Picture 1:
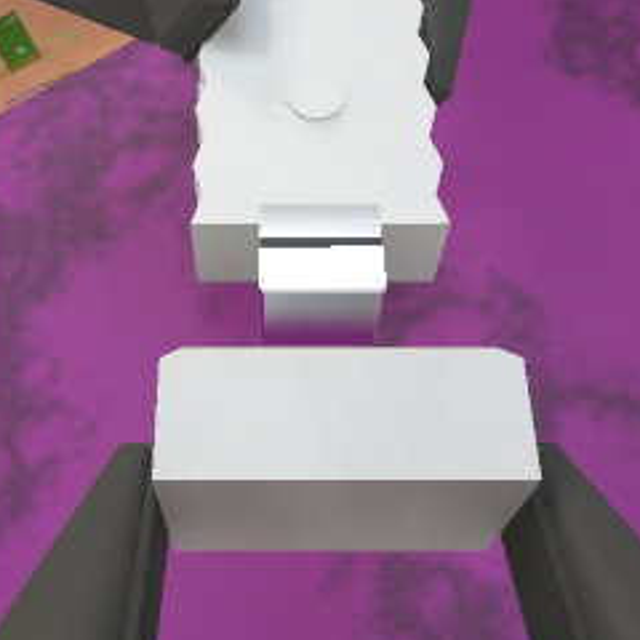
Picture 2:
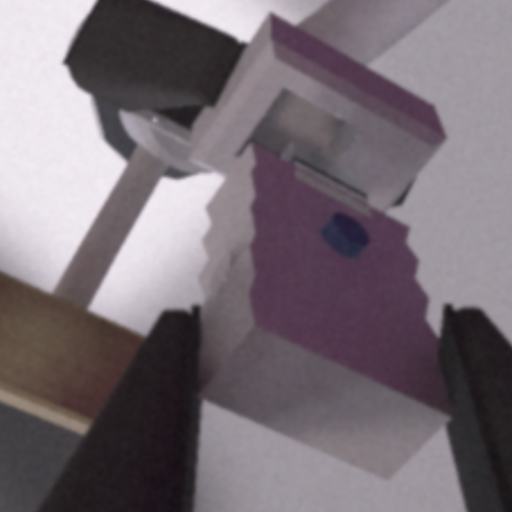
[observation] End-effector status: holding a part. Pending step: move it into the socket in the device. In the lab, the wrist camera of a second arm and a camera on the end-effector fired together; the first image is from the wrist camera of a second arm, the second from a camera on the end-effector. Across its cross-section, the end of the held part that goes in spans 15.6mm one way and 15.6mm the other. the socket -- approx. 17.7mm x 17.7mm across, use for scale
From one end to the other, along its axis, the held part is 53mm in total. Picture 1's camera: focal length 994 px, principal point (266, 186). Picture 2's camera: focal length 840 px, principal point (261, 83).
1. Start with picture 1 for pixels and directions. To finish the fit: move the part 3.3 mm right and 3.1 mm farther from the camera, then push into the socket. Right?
Not yet. That move goes the wrong way. Shift the part 3.3 mm left and 3.1 mm farther from the camera. Then push it straight in.
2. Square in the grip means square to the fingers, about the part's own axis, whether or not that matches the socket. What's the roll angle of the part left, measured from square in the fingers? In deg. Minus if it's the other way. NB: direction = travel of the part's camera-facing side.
32.0
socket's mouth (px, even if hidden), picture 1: (296, 391)
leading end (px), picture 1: (320, 320)
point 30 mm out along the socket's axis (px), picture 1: (293, 194)
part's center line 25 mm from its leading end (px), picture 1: (314, 162)
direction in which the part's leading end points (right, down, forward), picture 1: [0.00, 0.83, -0.55]
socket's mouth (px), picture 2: (298, 143)
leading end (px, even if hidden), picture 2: (305, 186)
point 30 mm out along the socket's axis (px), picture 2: (306, 237)
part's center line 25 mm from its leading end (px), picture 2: (313, 272)
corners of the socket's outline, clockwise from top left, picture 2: (284, 88), (362, 130), (311, 195), (236, 156)
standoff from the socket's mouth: 8.6 mm
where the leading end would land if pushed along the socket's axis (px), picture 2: (303, 162)
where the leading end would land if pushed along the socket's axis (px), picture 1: (322, 382)
